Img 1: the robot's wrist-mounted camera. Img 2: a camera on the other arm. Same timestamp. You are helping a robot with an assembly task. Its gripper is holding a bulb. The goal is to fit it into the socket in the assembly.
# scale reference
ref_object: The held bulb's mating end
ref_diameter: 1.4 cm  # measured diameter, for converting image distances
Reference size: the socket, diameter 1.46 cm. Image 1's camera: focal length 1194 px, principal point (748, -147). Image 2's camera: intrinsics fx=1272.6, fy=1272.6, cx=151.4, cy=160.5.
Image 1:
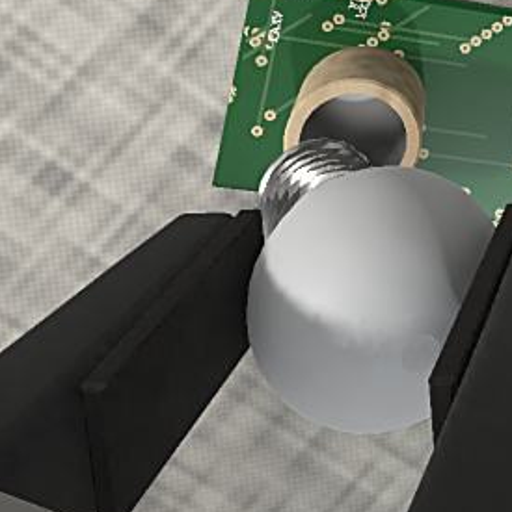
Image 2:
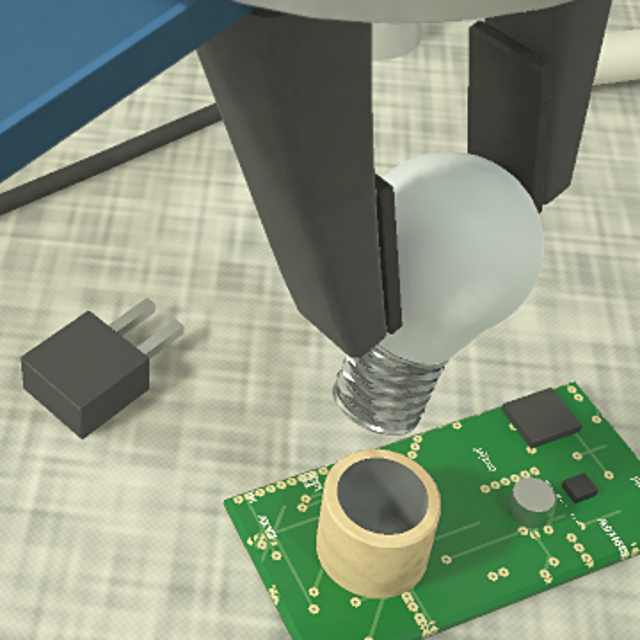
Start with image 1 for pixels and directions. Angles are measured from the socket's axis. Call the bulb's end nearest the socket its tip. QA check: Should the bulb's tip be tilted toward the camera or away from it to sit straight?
The tip should be tilted 6.5° toward the camera.
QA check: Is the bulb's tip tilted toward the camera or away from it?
The tip is tilted 6.5° away from the camera.
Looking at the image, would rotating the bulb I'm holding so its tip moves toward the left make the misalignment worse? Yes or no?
Yes
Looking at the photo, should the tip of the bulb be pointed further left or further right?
It should be pointed further right.
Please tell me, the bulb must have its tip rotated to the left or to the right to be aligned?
To the right.
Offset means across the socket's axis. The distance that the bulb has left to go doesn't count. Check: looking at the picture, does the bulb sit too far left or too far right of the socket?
Too far left
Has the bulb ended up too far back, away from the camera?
No
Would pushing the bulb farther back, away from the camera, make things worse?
No
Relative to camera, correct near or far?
Far
